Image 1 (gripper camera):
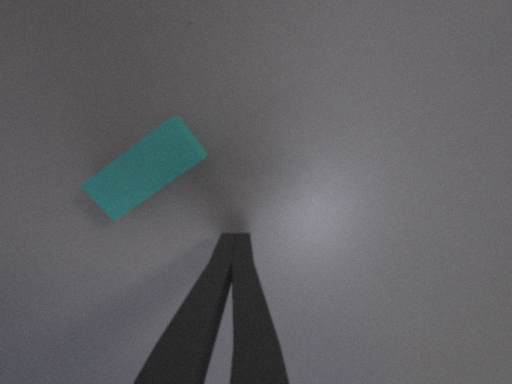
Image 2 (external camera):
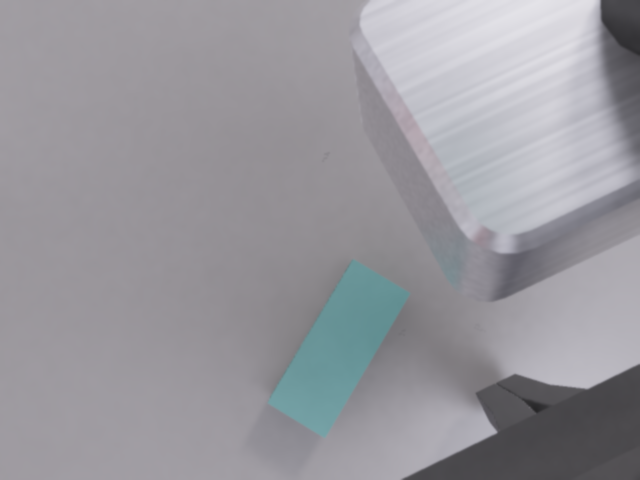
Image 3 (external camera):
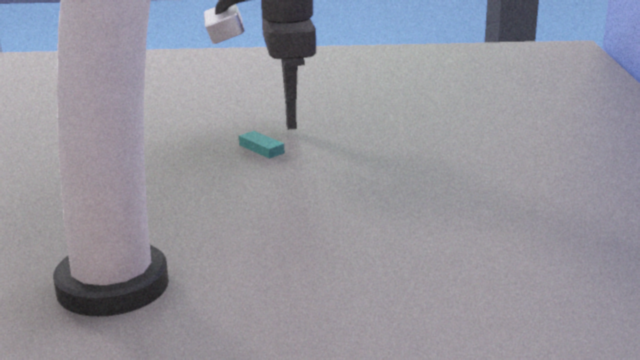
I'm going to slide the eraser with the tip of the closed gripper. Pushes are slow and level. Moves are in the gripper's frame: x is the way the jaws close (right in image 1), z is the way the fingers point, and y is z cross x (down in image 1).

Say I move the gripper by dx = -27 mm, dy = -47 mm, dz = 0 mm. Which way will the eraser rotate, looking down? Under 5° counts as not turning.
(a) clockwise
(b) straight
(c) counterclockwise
c
